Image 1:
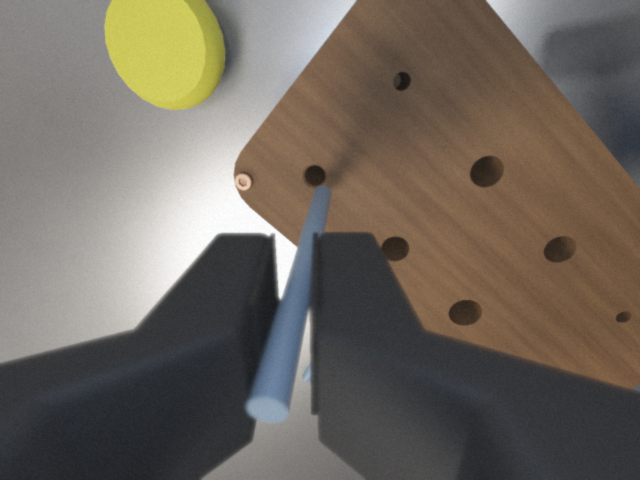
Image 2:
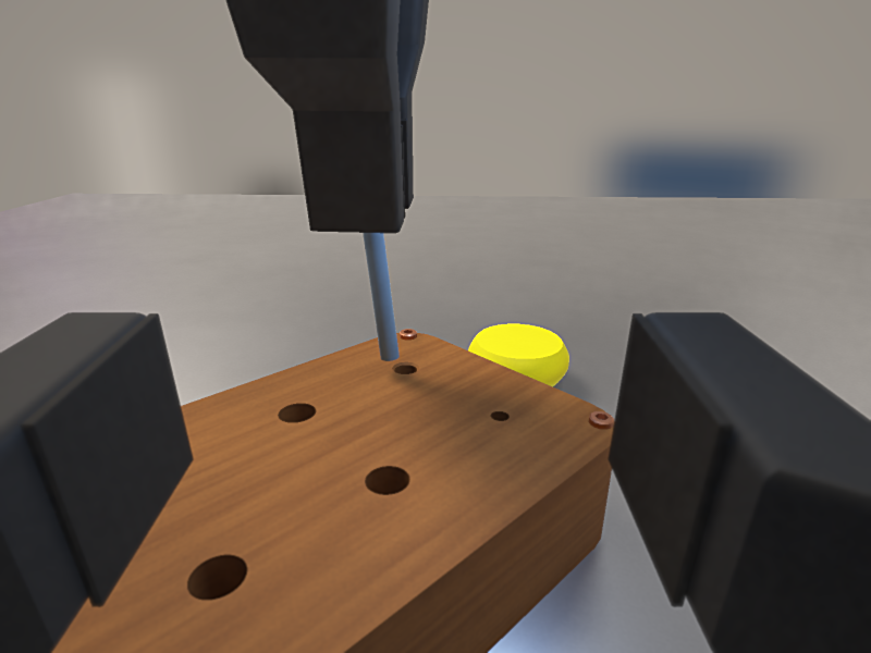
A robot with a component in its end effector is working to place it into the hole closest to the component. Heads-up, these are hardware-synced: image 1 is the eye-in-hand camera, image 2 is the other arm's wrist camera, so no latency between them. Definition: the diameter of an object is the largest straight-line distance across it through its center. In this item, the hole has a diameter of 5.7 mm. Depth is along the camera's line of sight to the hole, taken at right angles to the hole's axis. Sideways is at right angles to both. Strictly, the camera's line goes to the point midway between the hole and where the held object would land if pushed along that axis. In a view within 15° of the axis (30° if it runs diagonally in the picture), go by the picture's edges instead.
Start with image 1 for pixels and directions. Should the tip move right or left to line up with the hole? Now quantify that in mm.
3.7 mm left
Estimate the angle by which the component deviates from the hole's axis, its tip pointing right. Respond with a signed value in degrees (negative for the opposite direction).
-3
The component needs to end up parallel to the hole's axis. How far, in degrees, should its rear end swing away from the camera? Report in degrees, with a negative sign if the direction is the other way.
-5
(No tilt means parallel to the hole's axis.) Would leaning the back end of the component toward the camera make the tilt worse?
No
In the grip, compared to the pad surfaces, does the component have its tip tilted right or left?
Right
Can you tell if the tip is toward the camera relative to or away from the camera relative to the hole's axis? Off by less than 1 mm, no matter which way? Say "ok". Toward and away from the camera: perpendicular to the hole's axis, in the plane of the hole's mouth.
Away
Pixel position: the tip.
[322, 193]
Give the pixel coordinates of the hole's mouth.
[314, 176]
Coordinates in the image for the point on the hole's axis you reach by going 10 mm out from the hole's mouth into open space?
[309, 187]
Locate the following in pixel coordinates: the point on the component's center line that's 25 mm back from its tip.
[309, 244]
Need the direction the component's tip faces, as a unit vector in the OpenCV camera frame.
[0.11, -0.51, 0.85]
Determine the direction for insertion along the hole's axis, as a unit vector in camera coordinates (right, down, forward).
[0.12, -0.43, 0.90]
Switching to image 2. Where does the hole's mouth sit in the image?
[405, 368]
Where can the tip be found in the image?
[389, 356]
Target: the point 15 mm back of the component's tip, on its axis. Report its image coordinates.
[382, 299]
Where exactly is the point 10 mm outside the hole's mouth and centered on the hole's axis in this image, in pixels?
[405, 331]
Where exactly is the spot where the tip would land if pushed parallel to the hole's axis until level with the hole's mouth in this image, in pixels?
[390, 372]
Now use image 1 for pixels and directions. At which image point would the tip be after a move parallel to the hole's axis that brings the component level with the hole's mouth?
[324, 189]
